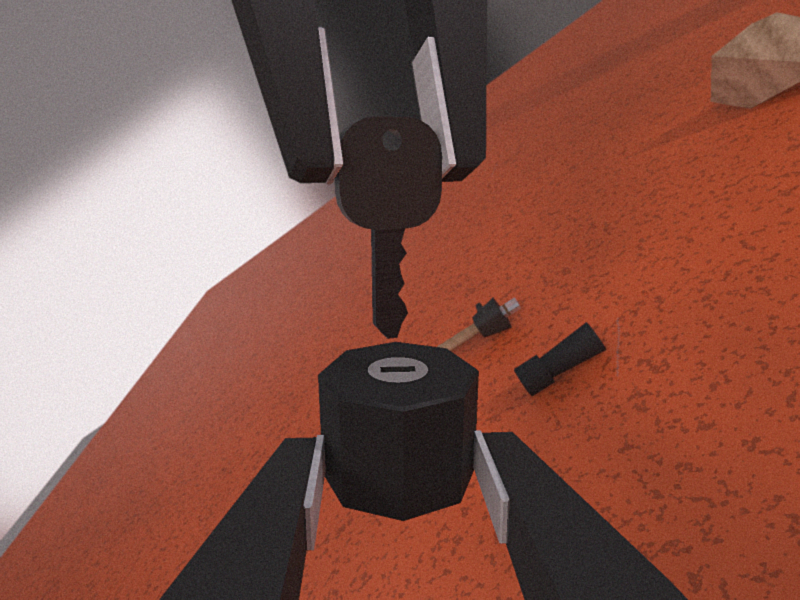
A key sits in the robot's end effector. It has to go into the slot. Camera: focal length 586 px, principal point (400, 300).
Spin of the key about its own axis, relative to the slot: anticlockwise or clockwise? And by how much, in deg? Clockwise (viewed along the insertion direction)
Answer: anticlockwise, 18.4°
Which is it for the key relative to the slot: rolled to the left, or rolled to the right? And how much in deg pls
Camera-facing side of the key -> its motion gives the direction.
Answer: right, 18.4°
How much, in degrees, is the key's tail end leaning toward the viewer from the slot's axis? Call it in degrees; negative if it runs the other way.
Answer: -4.1
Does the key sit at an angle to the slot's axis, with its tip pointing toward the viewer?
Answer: yes
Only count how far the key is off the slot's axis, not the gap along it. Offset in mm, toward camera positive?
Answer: 2.3 mm
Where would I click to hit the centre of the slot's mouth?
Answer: (397, 369)
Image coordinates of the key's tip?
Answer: (390, 336)
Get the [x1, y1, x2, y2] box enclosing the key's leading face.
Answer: [383, 334, 397, 338]
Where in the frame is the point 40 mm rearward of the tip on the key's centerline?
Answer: (388, 140)
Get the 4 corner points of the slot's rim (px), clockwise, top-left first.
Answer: (380, 367), (414, 366), (415, 371), (380, 372)
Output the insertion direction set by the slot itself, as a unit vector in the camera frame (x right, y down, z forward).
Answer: [0.00, 0.95, 0.30]
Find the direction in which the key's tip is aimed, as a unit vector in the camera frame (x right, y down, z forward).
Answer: [0.00, 0.97, 0.23]
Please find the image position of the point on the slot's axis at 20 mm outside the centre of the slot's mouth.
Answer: (397, 281)
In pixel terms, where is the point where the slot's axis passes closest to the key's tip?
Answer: (397, 332)
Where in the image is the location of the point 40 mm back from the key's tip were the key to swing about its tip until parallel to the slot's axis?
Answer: (389, 140)
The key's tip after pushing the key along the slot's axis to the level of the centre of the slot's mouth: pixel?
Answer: (390, 373)
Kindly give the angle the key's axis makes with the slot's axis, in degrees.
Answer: 4.1°
